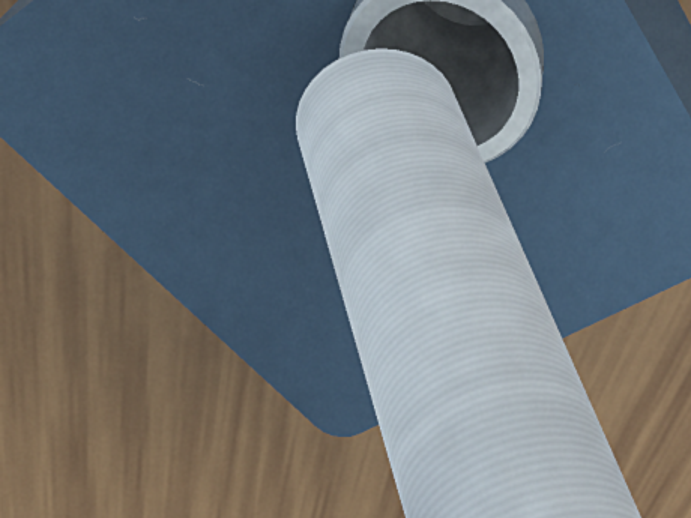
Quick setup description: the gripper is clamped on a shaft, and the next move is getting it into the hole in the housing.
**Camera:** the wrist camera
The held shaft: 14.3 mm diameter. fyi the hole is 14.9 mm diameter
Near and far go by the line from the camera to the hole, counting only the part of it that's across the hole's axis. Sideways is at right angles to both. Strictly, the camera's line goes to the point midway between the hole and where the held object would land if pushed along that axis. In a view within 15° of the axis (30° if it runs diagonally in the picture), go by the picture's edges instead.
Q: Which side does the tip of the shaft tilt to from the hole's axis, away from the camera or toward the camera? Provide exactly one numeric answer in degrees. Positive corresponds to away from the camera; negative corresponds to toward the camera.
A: -1.3
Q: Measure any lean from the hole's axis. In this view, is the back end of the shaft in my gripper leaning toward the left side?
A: No
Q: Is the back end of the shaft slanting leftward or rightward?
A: It slants rightward.
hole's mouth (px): (440, 80)
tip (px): (378, 123)
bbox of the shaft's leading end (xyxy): [296, 49, 457, 188]
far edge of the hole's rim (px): (420, 146)
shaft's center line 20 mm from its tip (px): (434, 275)
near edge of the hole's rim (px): (462, 6)
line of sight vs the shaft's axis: 36.2 degrees
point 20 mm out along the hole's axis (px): (413, 190)
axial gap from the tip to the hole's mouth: 9.5 mm
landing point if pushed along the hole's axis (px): (394, 74)
